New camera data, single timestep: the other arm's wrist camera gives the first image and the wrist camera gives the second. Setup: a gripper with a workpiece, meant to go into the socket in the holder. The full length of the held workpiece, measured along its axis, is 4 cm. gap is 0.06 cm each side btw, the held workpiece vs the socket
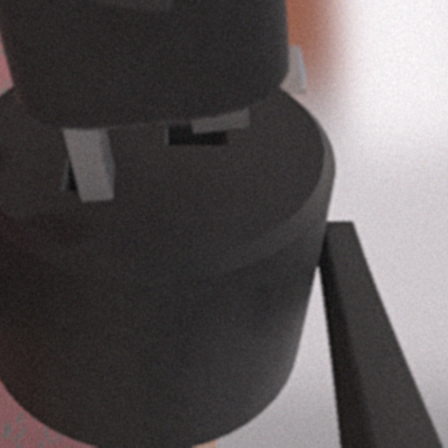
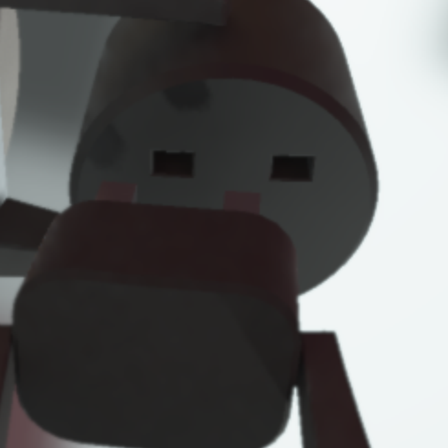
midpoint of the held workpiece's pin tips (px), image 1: [169, 130]
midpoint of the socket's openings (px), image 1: [149, 133]
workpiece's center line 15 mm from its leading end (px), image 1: [155, 44]
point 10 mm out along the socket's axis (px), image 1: [150, 81]
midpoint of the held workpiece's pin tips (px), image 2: [178, 241]
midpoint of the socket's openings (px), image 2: [229, 207]
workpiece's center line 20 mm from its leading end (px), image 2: [166, 300]
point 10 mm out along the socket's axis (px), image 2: [229, 240]
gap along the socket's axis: 7.4 mm
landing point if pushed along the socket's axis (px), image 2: [180, 217]
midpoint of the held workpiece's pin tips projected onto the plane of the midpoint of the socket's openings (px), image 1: [167, 169]
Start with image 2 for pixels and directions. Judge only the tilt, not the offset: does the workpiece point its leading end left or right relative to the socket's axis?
right
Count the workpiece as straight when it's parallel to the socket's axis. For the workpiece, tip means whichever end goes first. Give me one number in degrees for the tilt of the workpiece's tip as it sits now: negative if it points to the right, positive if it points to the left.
-3°
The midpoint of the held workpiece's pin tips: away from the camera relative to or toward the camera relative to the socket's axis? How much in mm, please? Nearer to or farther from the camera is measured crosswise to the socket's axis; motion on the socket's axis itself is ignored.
2.6 mm away
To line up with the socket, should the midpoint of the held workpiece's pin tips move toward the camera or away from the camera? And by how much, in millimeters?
2.6 mm toward
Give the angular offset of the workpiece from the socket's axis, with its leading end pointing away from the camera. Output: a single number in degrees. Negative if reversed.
9
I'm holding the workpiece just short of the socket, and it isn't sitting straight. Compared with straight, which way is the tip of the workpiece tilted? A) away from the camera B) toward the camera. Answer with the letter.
A
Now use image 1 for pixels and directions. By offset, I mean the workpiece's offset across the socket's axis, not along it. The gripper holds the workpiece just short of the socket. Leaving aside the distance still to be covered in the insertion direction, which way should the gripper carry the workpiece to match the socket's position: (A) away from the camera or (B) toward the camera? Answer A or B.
A
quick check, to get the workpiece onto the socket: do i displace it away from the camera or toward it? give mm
away from the camera, 9.2 mm
